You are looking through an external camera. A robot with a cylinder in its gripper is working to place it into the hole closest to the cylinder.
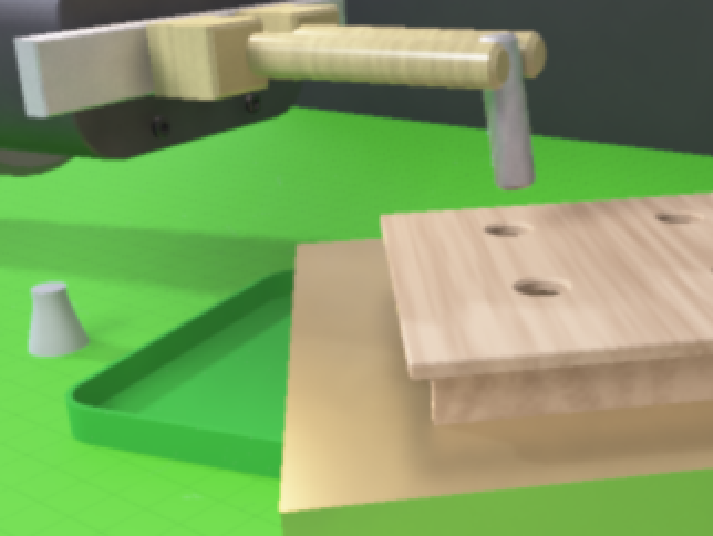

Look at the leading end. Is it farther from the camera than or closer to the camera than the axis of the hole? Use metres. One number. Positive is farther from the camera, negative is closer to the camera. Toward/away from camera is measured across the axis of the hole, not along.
0.0022
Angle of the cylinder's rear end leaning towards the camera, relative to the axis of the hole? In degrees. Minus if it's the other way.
-1.3
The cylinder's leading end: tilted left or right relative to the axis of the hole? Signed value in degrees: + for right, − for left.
6.0
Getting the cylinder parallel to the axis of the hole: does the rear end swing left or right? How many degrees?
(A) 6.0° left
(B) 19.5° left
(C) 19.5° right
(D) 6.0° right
D
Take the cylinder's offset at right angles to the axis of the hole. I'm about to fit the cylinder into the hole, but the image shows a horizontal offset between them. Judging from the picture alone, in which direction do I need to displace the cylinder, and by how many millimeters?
Left, 1.9 mm.
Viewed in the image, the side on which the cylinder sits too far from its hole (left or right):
Right
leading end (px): x=516, y=186
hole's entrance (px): x=508, y=228
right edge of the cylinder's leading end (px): x=531, y=184
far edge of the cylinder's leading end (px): x=516, y=183
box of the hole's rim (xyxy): [486, 222, 530, 235]
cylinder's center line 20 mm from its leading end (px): x=504, y=94
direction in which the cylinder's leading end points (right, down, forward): [0.13, 0.94, 0.33]
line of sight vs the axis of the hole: 73.6°
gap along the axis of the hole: 0.0088 m
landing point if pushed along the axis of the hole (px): x=517, y=225
